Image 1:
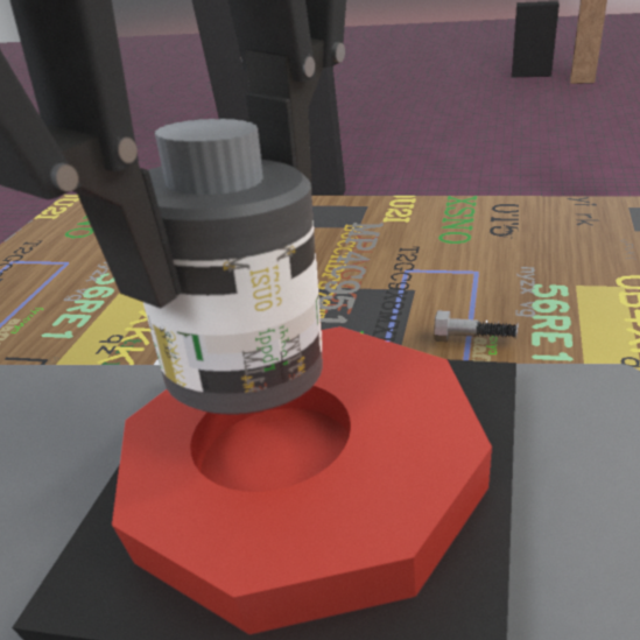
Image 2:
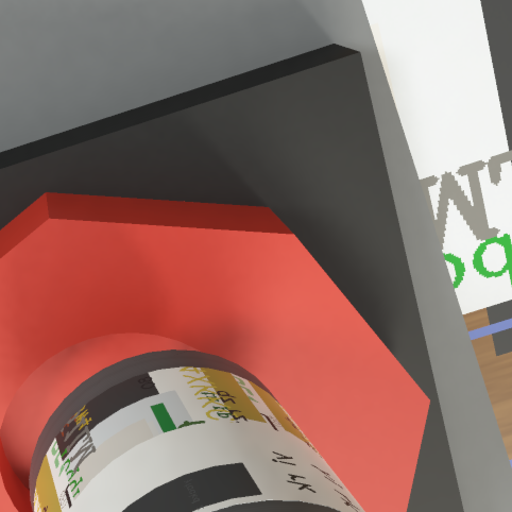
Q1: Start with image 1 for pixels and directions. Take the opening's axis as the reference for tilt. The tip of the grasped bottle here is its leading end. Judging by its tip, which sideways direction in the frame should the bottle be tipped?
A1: Right

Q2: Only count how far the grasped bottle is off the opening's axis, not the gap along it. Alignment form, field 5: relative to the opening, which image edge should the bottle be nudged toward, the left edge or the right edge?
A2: Right edge

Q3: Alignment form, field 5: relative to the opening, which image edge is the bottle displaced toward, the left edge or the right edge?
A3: Left edge

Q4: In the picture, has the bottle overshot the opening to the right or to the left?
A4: It has overshot to the left.

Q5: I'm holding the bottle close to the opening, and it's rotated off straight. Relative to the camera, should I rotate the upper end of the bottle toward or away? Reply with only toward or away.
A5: toward

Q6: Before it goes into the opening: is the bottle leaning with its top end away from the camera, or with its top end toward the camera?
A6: away

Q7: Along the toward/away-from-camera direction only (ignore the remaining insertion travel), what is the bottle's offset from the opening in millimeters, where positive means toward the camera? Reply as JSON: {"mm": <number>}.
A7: {"mm": -8.5}
